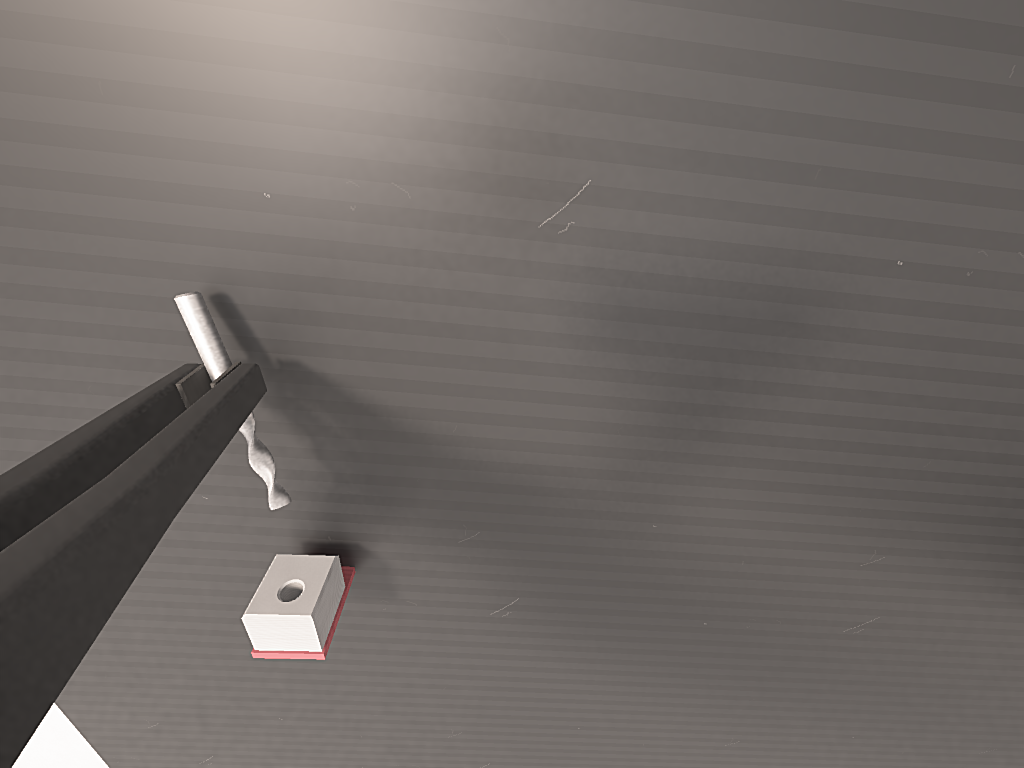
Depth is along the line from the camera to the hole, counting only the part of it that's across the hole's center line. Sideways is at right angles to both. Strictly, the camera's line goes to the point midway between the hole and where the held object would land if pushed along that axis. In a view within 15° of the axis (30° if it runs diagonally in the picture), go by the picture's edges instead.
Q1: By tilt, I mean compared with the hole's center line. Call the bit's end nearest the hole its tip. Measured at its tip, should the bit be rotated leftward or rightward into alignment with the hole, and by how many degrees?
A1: Leftward, 6°
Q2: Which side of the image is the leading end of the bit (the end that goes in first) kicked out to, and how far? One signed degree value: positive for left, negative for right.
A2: -6°
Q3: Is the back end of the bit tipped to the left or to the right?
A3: left
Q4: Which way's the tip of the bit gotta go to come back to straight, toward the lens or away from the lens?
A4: Away
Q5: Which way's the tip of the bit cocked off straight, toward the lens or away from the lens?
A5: Toward
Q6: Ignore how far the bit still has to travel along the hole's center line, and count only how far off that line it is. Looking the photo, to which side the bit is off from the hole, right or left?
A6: Right
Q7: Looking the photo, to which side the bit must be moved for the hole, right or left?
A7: Left
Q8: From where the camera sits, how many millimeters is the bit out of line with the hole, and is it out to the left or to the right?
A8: 5.1 mm, to the right
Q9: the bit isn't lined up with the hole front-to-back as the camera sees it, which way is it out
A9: back, away from the camera
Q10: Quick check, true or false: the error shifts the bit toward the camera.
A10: False
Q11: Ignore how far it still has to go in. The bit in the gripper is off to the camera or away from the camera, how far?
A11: Away from the camera, 1.7 mm.
